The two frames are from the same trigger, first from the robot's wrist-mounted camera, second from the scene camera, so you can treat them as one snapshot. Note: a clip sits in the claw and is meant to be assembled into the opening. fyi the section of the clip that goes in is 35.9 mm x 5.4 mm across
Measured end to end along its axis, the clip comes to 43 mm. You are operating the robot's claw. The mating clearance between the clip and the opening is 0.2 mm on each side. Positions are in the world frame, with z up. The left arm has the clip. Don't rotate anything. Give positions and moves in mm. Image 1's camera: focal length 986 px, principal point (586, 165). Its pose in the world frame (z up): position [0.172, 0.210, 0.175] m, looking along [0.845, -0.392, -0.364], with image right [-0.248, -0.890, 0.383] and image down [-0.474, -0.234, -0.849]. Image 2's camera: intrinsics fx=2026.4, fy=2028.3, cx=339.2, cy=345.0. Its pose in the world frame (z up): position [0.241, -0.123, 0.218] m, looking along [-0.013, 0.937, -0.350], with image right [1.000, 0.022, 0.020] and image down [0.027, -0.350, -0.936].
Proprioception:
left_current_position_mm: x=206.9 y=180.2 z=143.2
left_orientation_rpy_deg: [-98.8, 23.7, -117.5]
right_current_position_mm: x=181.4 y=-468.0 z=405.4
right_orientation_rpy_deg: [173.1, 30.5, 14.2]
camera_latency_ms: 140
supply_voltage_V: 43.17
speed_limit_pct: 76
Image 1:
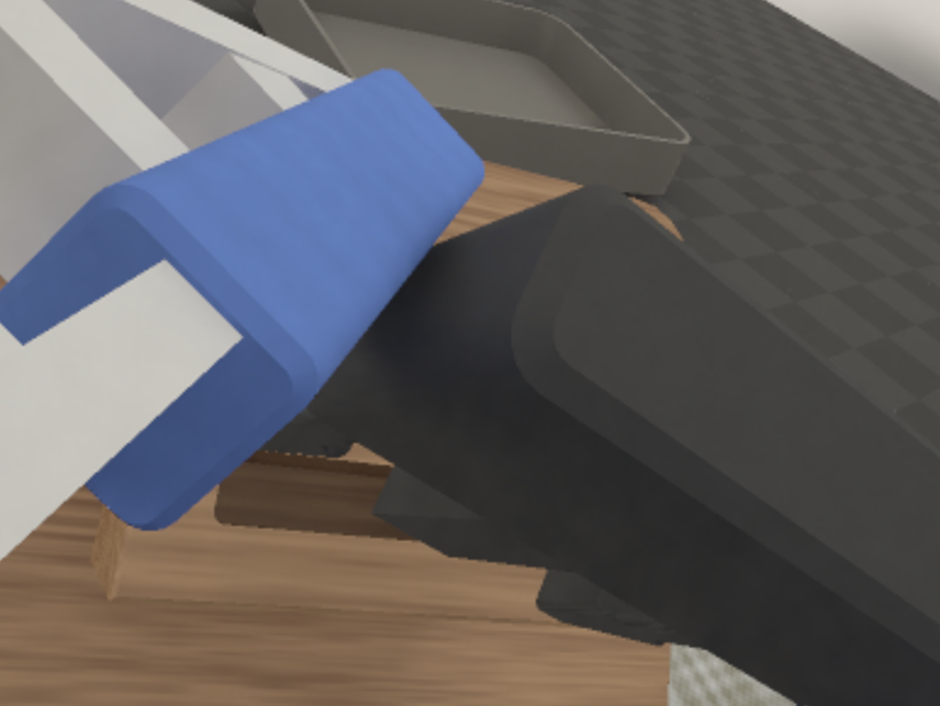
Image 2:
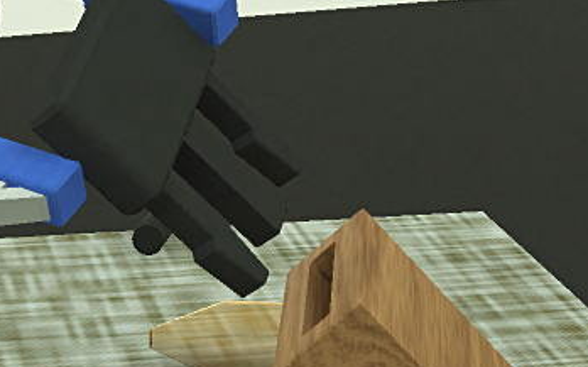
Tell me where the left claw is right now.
x=206.9 y=180.2 z=143.2
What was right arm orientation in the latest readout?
[173.1, 30.5, 14.2]
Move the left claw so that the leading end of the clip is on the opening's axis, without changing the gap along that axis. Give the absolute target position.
x=206.9 y=175.3 z=143.2
